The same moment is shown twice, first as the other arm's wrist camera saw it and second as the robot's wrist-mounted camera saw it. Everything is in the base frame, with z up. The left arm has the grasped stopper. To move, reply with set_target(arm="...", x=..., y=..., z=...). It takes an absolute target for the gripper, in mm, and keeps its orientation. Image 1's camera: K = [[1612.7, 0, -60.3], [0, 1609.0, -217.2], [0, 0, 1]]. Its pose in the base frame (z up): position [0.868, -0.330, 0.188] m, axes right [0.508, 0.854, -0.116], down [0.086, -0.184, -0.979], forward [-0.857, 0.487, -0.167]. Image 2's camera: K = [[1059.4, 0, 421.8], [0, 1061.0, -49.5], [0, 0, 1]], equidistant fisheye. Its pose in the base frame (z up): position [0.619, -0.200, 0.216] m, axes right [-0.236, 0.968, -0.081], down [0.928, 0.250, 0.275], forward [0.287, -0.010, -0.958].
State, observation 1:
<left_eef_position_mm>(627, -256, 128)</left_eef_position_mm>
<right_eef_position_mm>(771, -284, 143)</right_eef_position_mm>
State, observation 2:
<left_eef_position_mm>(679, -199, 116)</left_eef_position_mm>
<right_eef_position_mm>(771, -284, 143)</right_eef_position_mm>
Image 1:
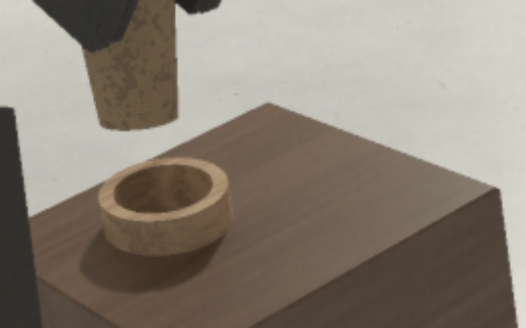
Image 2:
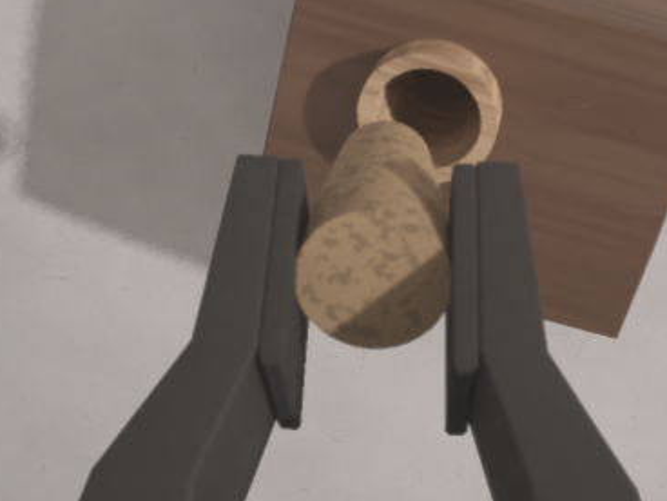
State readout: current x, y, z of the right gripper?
(771, -284, 143)
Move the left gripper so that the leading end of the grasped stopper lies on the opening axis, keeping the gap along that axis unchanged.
set_target(arm="left", x=678, y=-196, z=116)
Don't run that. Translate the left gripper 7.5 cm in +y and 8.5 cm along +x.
set_target(arm="left", x=764, y=-124, z=116)
